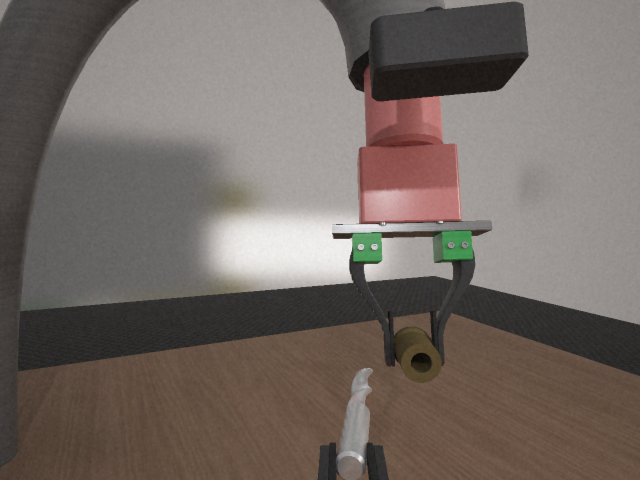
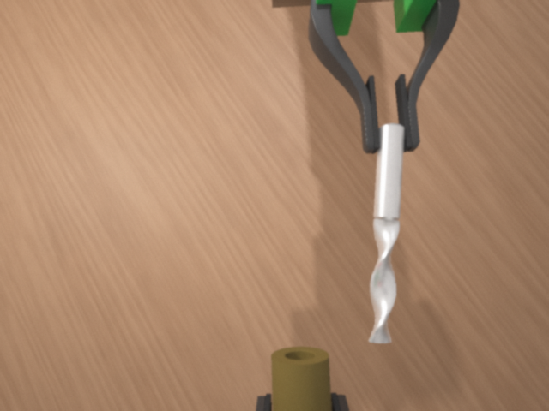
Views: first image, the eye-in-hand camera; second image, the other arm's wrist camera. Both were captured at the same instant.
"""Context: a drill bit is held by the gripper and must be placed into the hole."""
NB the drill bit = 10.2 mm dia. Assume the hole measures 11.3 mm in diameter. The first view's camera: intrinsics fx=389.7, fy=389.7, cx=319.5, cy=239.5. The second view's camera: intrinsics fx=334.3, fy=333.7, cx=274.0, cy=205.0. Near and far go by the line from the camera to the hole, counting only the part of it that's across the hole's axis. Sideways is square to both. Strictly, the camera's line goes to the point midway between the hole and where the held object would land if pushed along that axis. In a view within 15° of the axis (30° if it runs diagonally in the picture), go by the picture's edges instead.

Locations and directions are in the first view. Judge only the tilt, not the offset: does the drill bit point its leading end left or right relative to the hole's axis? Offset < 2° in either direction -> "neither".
Right
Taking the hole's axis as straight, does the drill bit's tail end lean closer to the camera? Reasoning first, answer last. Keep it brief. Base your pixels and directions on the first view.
Leading end at (364, 373)
50 mm back along its center line: (357, 416)
If it were straight, that would be at (372, 420)
The difference has a component of 8.4 px closer to the camera
At about 2.37 px/mm, that's 8.4 / 2.37 = 3.5 mm
Its tail end leans asin(3.5 / 50) = 4° that way, so its leading end points farther from the camera
=> Yes
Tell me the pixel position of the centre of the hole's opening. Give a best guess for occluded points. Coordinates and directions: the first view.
(421, 363)
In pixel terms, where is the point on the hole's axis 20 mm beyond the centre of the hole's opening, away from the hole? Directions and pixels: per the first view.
(429, 378)
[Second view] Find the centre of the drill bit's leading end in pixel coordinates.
(379, 341)
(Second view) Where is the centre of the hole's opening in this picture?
(299, 354)
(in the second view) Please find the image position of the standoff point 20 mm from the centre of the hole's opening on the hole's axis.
(297, 300)
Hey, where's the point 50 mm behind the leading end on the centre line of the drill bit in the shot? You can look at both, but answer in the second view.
(386, 214)
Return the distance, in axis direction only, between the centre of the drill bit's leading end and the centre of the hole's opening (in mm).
3.3 mm
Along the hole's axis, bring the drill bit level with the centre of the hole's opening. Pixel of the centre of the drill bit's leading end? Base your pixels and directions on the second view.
(380, 350)
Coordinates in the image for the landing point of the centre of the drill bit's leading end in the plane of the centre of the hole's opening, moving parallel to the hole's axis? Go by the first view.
(363, 370)
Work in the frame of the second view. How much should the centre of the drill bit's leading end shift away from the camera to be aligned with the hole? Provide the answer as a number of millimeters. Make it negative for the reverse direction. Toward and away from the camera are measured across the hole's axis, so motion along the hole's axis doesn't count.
-8.2
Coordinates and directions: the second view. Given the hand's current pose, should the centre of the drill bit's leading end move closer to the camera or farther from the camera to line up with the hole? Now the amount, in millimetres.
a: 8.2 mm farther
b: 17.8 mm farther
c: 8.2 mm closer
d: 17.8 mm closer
c
